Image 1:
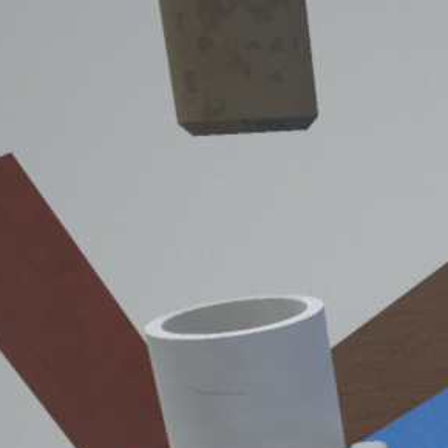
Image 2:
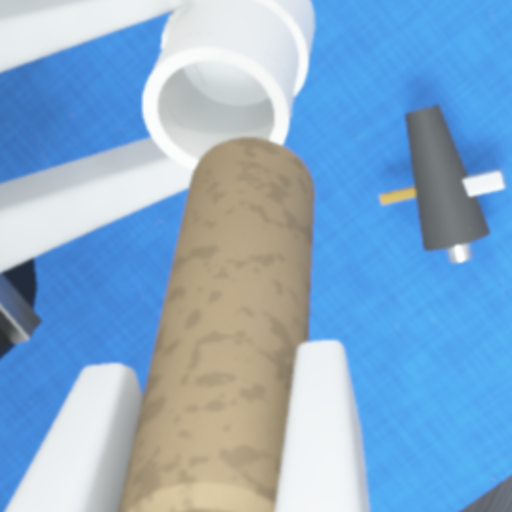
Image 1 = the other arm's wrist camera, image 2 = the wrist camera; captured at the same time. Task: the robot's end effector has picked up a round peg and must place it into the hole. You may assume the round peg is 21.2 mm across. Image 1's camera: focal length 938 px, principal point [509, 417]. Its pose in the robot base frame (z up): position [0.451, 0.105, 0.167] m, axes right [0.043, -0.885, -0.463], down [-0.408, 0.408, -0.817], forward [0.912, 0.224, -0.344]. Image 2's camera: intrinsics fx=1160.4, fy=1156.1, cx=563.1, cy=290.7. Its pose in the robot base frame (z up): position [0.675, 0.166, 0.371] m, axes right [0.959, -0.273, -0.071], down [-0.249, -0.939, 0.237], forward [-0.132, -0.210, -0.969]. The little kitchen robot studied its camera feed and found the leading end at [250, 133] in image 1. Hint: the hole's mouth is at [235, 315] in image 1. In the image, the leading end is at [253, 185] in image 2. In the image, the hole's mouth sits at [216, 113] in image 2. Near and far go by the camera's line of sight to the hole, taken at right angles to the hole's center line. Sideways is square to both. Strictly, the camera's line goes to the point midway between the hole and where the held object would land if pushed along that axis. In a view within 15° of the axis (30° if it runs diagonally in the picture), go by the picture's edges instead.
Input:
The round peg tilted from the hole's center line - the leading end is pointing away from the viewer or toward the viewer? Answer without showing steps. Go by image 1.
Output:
Toward

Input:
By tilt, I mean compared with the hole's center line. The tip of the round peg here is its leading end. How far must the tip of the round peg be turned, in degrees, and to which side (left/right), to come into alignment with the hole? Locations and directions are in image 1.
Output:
2 degrees, right
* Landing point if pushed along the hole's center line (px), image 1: [279, 300]
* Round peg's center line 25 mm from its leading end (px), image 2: [243, 263]
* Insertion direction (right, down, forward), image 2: [-0.10, -0.56, 0.82]
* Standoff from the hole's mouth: 26.5 mm
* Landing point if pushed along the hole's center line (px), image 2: [269, 119]
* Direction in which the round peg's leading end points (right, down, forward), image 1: [0.05, 0.95, 0.30]

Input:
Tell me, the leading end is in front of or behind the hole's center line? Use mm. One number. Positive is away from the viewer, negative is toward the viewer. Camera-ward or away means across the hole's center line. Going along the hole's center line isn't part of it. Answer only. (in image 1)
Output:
7.1

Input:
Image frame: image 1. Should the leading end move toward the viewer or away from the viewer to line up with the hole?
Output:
Toward
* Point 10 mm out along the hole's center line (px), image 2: [208, 137]
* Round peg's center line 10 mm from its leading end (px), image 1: [241, 64]
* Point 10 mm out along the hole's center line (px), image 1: [223, 251]
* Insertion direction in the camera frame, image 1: [0.08, 0.94, 0.34]
